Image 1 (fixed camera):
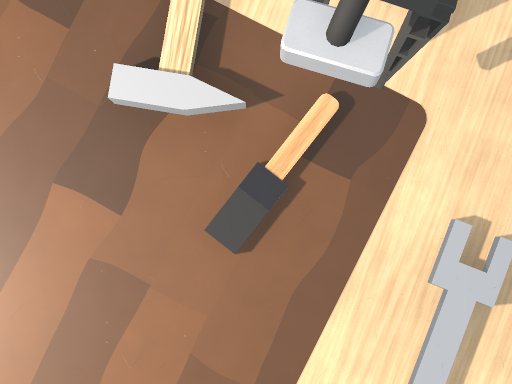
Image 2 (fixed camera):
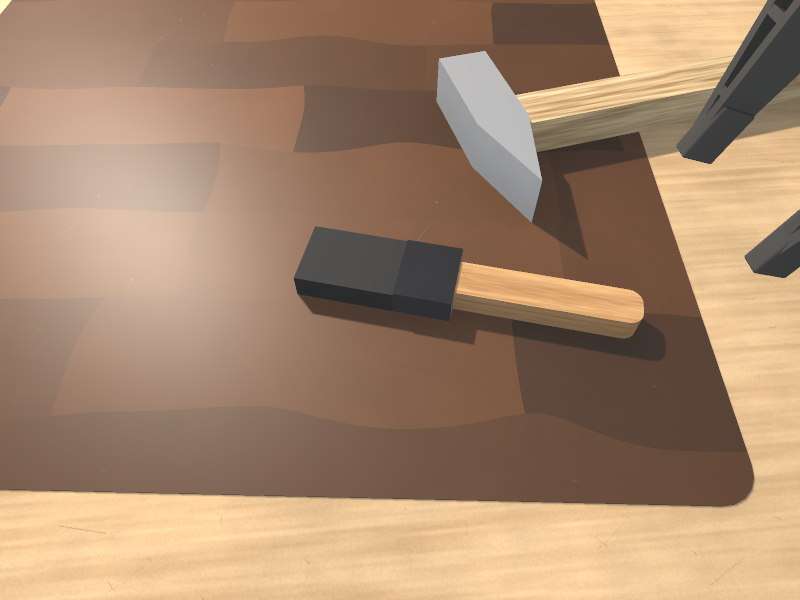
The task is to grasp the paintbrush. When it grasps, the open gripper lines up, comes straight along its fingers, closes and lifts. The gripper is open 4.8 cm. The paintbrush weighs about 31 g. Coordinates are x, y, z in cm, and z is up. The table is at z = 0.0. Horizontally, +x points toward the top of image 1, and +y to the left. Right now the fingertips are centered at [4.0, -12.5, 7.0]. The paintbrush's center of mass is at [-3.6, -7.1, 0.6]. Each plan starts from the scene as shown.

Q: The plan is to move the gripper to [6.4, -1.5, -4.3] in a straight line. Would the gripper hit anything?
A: Yes.

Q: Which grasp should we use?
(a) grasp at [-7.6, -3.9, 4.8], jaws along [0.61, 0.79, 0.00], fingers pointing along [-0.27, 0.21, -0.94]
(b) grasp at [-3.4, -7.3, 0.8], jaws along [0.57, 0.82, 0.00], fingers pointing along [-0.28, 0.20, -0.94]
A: (b)

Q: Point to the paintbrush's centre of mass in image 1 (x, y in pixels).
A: [270, 177]

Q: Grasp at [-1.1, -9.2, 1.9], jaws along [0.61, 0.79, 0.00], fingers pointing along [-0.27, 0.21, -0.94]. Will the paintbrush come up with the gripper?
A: No

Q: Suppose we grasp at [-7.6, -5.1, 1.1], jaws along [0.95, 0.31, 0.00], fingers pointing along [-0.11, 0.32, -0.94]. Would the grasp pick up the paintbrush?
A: No

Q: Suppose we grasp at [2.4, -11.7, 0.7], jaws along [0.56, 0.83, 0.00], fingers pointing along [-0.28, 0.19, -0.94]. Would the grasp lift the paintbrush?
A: Yes.

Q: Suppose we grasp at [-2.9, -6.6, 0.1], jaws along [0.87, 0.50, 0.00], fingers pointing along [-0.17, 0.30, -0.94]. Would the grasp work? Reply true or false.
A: false

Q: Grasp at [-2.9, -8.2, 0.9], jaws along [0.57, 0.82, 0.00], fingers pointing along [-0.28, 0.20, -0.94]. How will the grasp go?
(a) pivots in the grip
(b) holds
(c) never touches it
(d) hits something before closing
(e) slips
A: b

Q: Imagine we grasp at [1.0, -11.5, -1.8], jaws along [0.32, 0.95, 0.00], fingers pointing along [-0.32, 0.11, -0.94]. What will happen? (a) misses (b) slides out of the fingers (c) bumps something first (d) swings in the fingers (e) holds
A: c
